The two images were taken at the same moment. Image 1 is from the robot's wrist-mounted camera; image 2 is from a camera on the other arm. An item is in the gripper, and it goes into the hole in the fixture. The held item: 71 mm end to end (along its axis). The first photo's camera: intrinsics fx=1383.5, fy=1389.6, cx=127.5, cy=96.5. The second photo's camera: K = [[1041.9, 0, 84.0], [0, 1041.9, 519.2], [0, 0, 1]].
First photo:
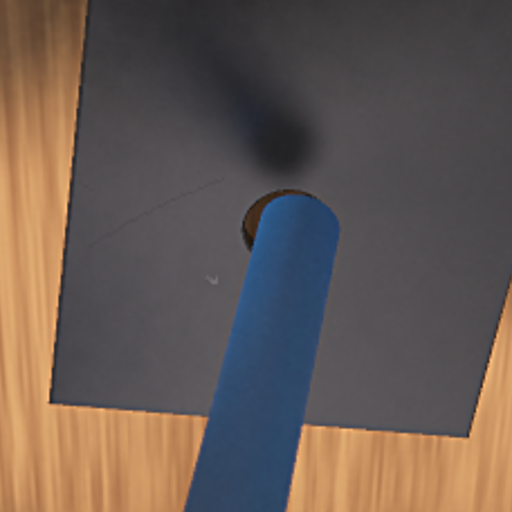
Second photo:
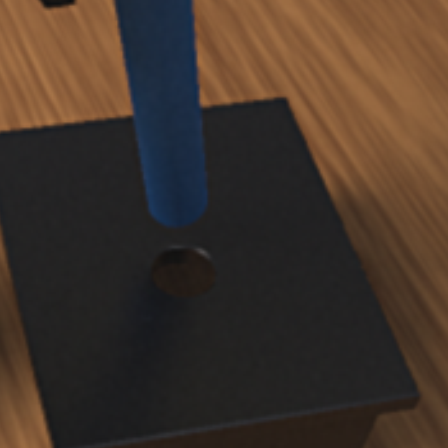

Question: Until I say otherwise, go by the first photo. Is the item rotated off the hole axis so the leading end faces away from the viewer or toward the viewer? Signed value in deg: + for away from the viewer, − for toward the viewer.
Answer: -6
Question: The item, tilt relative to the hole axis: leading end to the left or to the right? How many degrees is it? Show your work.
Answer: Leading end at [299, 225]
30 mm back along its center line: [247, 454]
If it were straight, that would be at [340, 420]
The difference has a component of 98.4 px to the left
At about 11.97 px/mm, that's 98.4 / 11.97 = 8.2 mm
Its back end leans asin(8.2 / 30) = 16° that way, so its leading end points to the right
Answer: Right, 16°
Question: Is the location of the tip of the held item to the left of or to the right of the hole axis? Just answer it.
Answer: Right
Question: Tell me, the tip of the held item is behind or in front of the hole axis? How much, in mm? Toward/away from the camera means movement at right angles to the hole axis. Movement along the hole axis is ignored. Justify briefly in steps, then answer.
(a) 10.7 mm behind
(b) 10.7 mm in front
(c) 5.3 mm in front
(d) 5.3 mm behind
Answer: The first photo: leading end at [299, 225], hole at [286, 228]
The second photo: leading end at [177, 201], hole at [183, 270]
Let g be the gap along the axis, d the offset away from the first photo's camera, and s the offset to the right in the first photo
s ≈ 1.4 mm
In the first photo it looks -0.1 mm out along the axis: 0.54 g + 0.84 d - 0.01 s = -0.1
In the second photo it looks 9.1 mm out along the axis: 0.68 g - 0.56 d + 0.47 s = 9.1
Solving: g = 8.1 mm, d = -5.3 mm
Answer: c
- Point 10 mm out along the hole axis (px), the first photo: [296, 281]
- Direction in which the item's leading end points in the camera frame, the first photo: [0.24, -0.57, 0.78]
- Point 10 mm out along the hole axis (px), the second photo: [192, 218]
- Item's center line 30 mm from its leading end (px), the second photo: [159, 48]
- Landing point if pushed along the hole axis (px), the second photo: [171, 243]
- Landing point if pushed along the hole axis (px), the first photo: [291, 185]
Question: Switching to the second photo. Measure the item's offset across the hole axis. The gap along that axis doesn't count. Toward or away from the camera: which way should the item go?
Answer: Toward the camera
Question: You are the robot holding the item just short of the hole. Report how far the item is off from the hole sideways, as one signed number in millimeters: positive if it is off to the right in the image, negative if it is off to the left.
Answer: -2.3 mm
